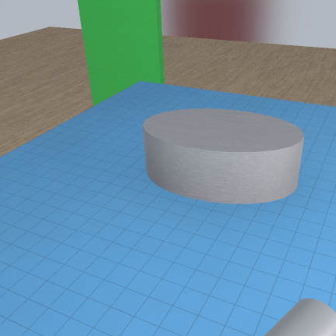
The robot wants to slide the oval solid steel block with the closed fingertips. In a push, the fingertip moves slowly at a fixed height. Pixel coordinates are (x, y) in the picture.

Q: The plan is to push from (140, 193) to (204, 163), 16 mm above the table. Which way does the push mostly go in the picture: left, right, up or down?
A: right

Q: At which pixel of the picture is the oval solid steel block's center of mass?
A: (219, 152)

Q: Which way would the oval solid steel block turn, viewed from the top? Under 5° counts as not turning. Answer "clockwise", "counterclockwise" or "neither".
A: neither
